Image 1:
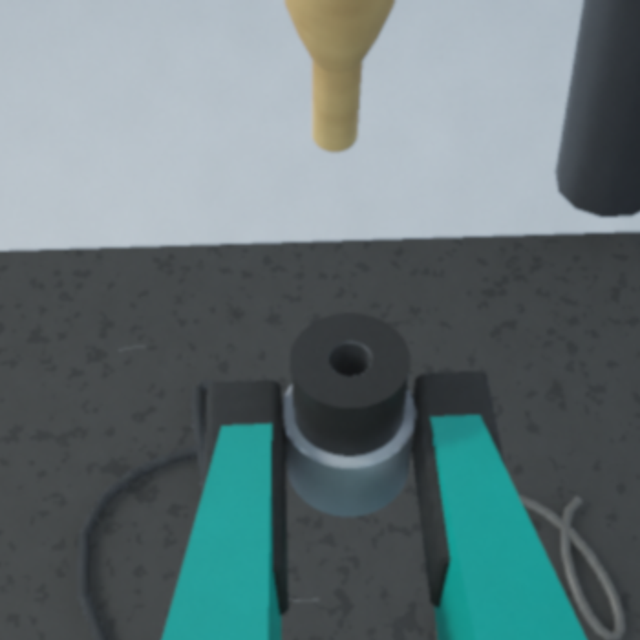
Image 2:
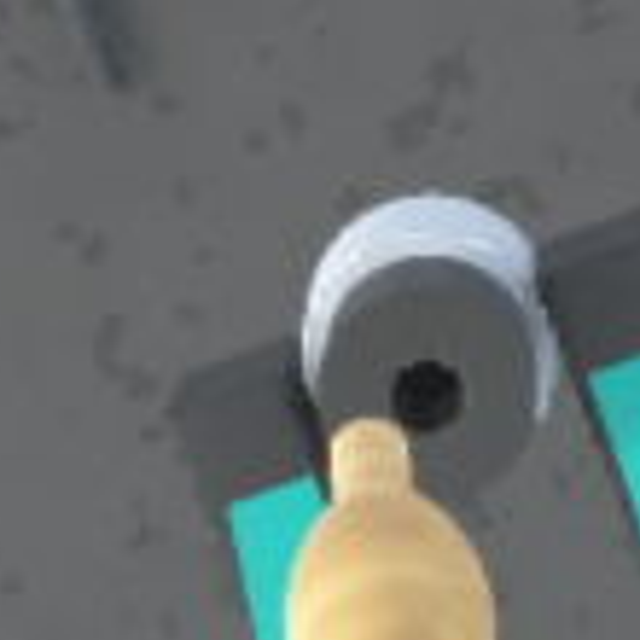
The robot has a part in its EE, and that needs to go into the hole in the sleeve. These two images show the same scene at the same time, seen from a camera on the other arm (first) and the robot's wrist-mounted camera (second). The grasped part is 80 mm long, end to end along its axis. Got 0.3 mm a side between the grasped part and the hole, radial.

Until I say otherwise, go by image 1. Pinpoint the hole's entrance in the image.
(349, 358)
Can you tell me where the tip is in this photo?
(334, 135)
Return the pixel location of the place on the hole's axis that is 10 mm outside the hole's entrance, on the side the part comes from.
(351, 301)
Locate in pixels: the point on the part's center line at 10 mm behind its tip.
(337, 47)
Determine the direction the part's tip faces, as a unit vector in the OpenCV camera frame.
[-0.02, 0.40, 0.92]
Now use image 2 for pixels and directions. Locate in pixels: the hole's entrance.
(427, 397)
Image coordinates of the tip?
(368, 452)
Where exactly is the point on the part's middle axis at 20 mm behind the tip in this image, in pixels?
(388, 607)
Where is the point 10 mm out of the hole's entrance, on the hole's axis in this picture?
(426, 436)
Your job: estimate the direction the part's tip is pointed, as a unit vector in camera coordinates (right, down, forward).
[-0.08, -0.39, 0.92]
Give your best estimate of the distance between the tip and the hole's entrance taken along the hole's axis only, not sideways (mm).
27.9 mm
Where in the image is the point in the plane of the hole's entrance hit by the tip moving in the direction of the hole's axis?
(380, 339)
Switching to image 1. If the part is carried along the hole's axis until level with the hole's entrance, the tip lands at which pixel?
(335, 329)
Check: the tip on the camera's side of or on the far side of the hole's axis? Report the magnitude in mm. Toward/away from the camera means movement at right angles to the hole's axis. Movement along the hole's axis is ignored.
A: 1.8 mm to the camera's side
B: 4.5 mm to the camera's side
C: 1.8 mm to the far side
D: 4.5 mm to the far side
D
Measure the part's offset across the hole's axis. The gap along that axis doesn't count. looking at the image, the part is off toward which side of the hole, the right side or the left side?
the left side
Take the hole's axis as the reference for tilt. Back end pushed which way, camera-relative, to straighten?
Away from the camera.
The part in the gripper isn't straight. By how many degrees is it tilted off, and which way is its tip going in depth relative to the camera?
9°, tip away from the camera
